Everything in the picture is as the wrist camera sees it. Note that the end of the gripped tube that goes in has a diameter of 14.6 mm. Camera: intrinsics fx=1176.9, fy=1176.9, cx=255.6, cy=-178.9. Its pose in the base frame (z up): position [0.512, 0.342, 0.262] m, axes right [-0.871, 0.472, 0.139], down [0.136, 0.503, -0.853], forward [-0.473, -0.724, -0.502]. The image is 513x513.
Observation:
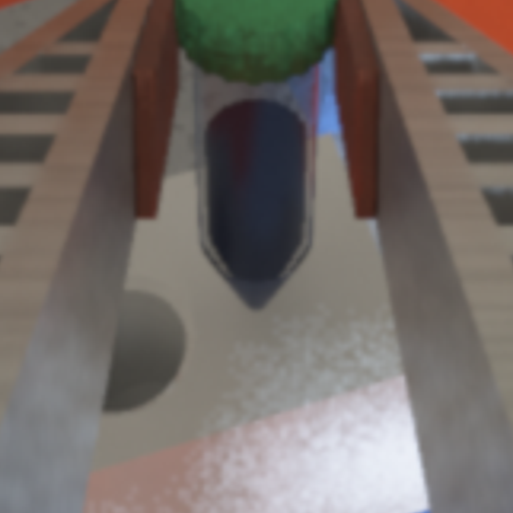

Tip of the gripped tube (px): (255, 298)
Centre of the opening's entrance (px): (119, 342)
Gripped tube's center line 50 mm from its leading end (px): (255, 10)
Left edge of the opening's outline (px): (54, 361)
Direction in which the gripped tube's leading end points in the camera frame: [0.00, 0.85, 0.52]
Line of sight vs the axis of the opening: 34°
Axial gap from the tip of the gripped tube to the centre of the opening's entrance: 1.2 mm
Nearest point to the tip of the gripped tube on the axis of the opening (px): (117, 337)
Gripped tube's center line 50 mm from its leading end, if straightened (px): (208, 25)
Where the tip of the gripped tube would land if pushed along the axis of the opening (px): (256, 304)
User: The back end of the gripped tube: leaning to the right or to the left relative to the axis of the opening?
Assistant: Right
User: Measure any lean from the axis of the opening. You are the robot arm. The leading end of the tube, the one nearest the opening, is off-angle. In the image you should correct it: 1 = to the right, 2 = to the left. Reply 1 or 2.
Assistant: 1
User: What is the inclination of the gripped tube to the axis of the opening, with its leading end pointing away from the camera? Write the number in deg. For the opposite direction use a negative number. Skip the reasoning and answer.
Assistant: -1
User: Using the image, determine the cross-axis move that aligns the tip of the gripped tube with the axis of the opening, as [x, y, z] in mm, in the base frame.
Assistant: [17.5, -4.6, -4.7]
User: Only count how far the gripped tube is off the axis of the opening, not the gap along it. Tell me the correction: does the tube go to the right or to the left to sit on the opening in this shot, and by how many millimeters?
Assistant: To the left, 18.7 millimeters
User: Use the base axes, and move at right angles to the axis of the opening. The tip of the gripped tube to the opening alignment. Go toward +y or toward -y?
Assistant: -y
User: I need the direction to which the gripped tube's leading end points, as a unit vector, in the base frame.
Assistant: [-0.13, 0.05, -0.99]
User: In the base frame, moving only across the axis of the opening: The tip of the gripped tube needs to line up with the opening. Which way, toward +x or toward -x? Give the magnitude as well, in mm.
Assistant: +x, 17.5 mm
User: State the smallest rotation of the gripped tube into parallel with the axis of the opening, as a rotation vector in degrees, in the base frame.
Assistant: [1, 6, 0]
